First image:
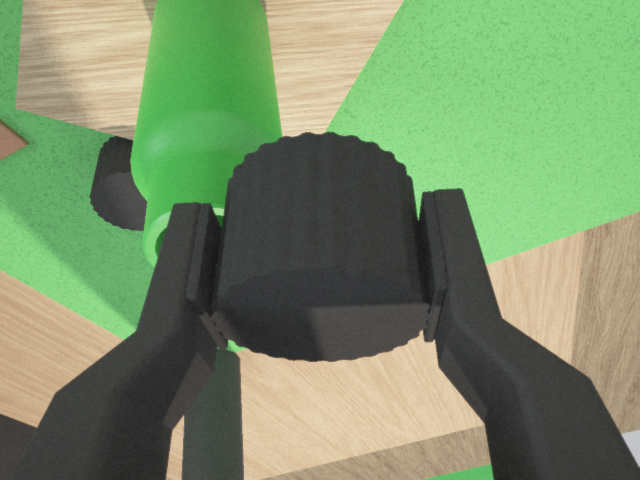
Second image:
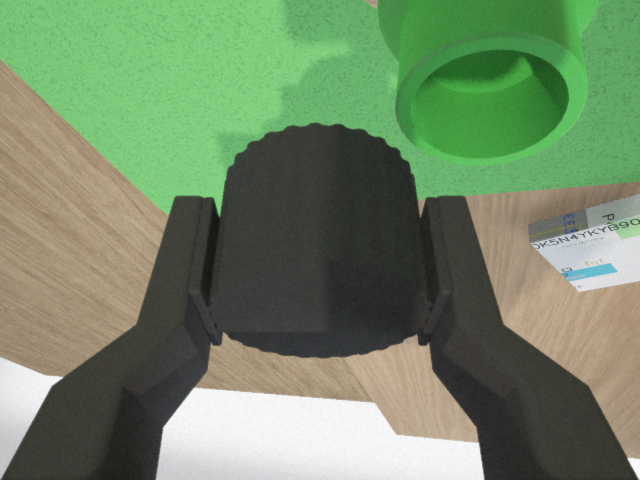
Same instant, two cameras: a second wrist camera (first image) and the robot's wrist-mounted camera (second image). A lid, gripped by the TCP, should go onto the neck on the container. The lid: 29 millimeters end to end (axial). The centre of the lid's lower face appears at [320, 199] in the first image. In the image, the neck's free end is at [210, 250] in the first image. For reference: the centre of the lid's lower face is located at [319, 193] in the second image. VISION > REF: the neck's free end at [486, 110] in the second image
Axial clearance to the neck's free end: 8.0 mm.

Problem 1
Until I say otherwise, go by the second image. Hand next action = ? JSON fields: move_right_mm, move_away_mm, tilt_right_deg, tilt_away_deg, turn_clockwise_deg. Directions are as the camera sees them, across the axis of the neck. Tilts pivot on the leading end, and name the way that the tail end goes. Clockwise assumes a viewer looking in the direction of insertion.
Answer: {"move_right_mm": 30.9, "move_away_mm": -18.2, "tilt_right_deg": -8, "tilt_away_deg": 4, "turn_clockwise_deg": 0}
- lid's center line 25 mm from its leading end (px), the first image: [320, 303]
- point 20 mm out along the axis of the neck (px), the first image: [209, 317]
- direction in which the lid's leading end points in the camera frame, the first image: [0.00, -0.83, 0.56]
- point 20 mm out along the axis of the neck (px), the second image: [489, 201]
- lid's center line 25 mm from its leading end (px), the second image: [319, 298]
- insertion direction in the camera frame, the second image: [0.14, -0.86, 0.49]
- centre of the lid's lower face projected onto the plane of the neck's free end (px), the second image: [324, 164]
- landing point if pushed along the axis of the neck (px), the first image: [315, 174]
